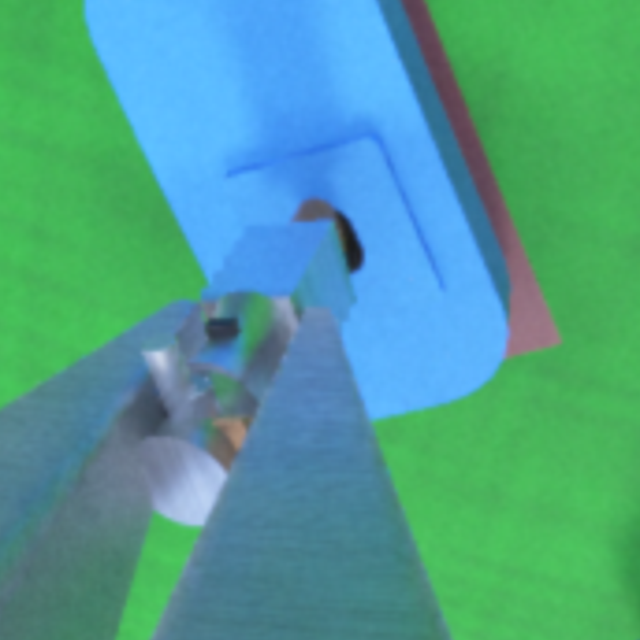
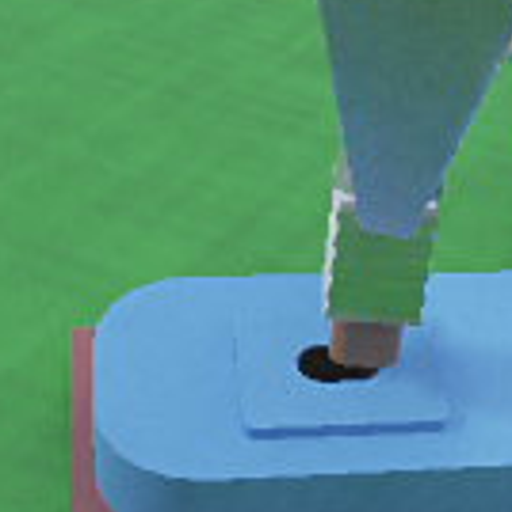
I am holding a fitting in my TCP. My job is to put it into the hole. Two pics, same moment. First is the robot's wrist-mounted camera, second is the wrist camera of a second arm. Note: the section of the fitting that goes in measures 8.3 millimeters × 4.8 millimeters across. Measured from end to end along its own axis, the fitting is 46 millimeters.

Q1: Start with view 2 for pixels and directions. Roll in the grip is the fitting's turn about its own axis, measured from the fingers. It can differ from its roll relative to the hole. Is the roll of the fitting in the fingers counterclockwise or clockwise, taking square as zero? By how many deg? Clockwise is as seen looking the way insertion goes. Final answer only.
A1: Counterclockwise, 11°
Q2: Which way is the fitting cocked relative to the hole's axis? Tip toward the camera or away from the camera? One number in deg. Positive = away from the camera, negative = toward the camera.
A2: -7
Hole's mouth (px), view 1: [333, 242]
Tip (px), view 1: [321, 227]
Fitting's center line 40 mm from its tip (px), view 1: [203, 440]
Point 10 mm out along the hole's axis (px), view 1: [319, 287]
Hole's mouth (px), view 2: [338, 362]
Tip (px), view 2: [363, 355]
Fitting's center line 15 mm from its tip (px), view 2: [378, 246]
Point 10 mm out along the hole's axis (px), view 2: [346, 298]
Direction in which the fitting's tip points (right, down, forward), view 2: [-0.16, 0.84, 0.52]
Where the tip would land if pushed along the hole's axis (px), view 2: [362, 361]
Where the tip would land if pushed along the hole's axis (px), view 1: [323, 223]
